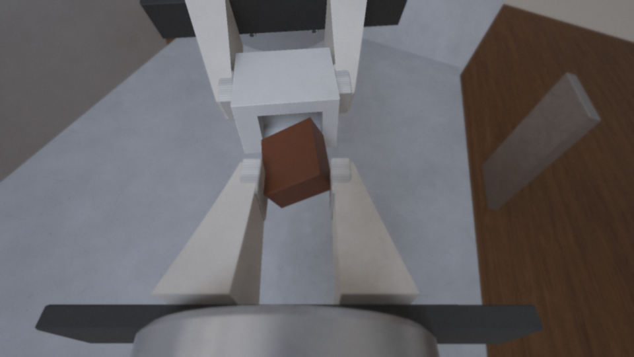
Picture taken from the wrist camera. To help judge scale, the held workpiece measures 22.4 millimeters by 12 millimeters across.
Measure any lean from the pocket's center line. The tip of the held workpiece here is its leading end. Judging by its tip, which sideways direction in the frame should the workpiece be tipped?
Right
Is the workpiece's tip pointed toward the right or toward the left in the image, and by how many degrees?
Toward the left, 2°
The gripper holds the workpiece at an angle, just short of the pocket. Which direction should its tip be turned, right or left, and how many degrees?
Right, 2 degrees
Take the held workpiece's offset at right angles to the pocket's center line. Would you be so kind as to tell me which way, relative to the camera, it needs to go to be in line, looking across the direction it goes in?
Away from the camera
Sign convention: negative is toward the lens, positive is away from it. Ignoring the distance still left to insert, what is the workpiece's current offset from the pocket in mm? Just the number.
-2.9
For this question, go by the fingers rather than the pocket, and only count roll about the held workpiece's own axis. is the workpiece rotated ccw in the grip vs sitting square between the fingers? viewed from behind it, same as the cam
yes
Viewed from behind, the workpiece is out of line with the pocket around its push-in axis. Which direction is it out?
Counterclockwise
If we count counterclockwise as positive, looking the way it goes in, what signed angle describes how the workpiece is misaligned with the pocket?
26°
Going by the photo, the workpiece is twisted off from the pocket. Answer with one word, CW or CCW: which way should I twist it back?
CW
